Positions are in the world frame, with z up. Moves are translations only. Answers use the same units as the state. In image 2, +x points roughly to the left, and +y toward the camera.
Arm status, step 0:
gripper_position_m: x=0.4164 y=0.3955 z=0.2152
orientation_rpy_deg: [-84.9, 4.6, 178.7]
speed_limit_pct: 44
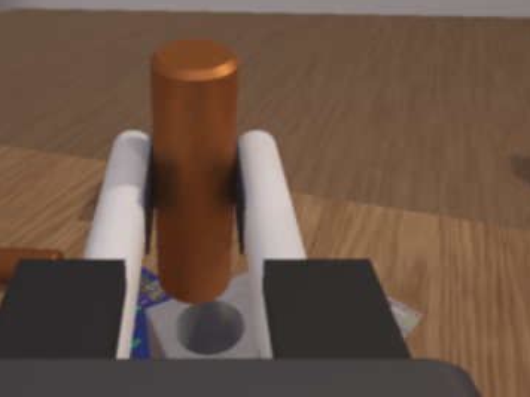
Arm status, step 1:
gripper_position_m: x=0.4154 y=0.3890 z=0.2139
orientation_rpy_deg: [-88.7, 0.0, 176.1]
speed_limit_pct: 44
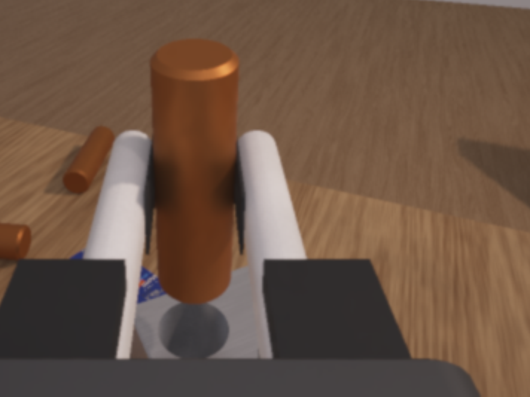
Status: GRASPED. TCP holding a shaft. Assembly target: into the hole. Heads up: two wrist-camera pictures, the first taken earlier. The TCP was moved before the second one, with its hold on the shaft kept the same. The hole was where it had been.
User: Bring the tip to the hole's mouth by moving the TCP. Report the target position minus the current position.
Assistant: x=0.0003 y=-0.0010 z=-0.0248

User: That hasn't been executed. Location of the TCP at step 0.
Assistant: x=0.4164 y=0.3955 z=0.2152

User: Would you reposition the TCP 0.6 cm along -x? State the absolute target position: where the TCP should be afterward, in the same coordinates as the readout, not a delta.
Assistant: x=0.4094 y=0.3890 z=0.2139
